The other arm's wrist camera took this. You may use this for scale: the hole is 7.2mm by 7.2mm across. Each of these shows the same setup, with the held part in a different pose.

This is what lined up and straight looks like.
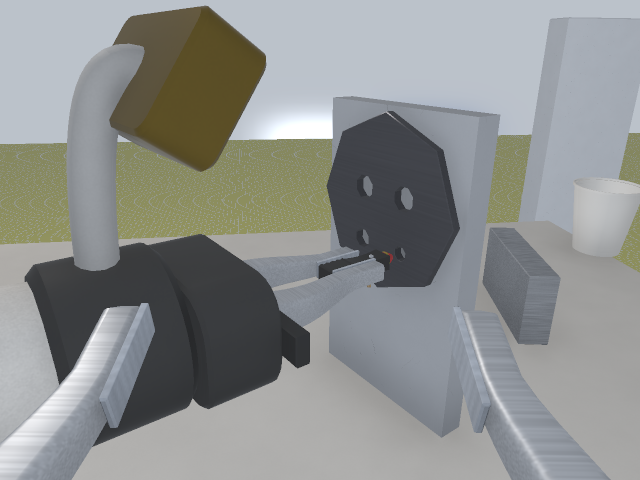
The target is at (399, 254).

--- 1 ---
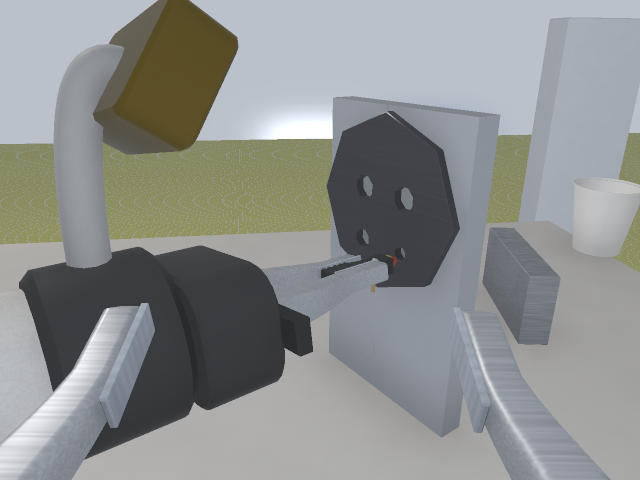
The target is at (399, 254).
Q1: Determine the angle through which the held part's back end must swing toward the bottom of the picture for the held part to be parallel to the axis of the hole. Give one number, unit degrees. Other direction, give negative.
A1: 0
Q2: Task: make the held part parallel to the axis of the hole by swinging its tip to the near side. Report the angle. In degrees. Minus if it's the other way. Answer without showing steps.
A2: 0
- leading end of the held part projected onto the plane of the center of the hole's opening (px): (406, 256)

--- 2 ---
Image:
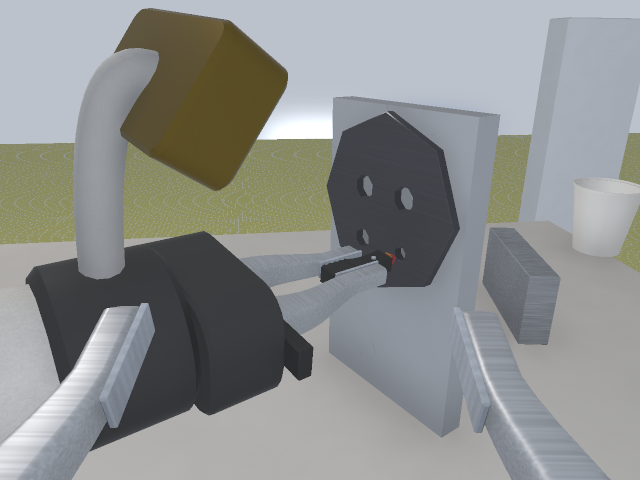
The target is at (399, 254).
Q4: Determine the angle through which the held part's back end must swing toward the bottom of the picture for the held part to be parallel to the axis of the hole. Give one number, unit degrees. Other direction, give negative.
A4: 0
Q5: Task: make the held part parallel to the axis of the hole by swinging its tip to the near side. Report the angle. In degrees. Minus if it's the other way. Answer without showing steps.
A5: 0
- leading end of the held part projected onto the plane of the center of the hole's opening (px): (401, 255)

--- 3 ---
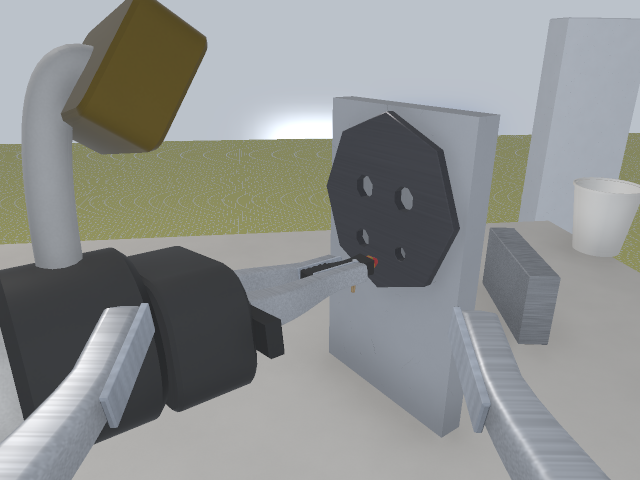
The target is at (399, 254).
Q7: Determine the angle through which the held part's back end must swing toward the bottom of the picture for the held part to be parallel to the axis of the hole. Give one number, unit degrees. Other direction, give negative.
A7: 0
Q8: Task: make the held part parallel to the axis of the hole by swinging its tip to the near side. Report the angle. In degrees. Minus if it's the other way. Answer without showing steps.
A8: 0
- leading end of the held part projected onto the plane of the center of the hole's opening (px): (399, 253)

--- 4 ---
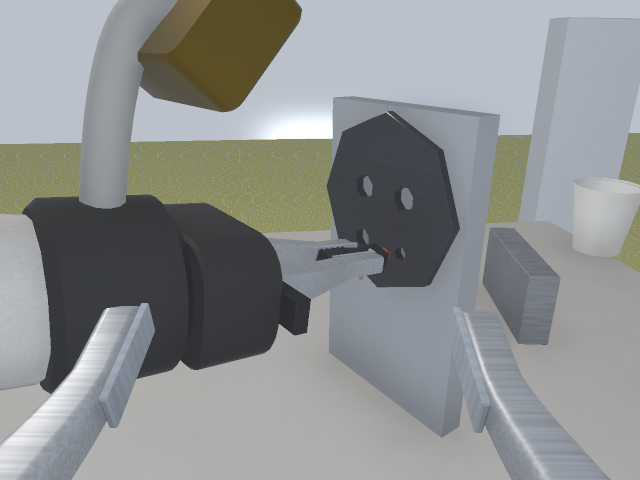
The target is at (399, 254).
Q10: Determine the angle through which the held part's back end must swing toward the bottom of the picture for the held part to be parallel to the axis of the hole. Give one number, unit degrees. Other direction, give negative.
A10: 7
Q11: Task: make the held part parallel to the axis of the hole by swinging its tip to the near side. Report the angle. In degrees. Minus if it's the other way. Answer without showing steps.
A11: 4
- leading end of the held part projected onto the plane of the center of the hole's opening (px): (399, 250)

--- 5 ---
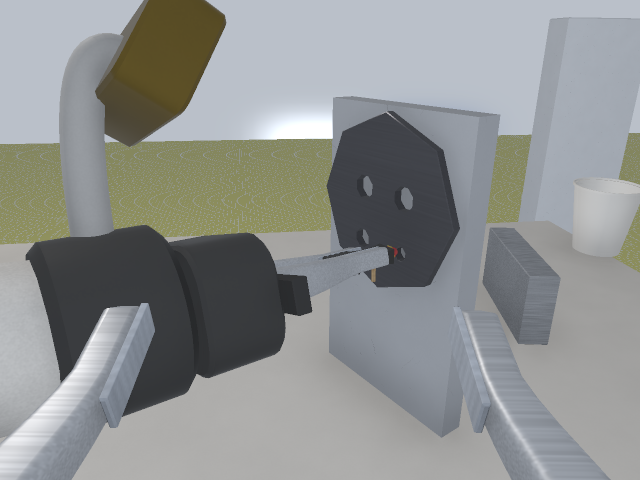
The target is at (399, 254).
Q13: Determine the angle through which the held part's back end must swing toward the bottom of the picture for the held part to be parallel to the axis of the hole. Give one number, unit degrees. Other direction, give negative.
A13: 2
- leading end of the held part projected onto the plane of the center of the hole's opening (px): (402, 248)

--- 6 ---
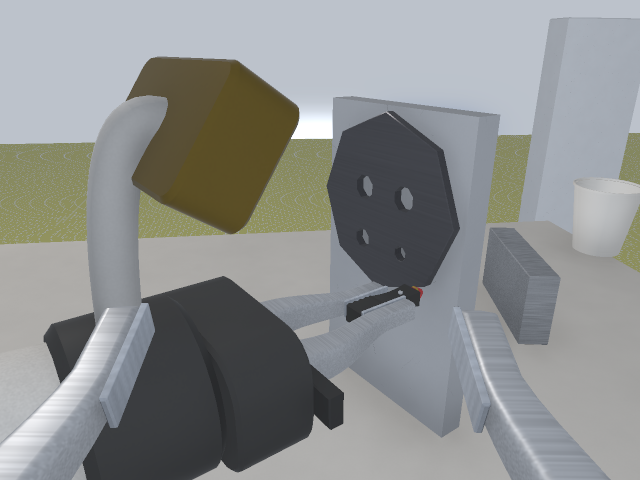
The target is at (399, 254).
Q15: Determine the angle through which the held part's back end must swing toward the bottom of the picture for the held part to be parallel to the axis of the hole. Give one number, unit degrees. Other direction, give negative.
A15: 0
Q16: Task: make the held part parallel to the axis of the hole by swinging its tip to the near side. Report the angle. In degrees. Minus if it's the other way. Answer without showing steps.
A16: -1
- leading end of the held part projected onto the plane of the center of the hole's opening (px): (428, 288)

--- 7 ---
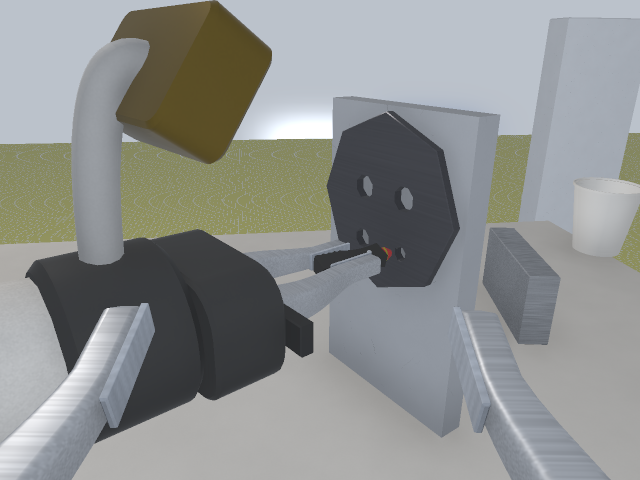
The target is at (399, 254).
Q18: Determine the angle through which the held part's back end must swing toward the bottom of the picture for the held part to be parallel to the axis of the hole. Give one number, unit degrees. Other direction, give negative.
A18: 3
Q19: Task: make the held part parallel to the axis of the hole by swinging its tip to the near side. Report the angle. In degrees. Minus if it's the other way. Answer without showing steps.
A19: -7
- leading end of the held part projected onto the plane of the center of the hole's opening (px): (397, 250)
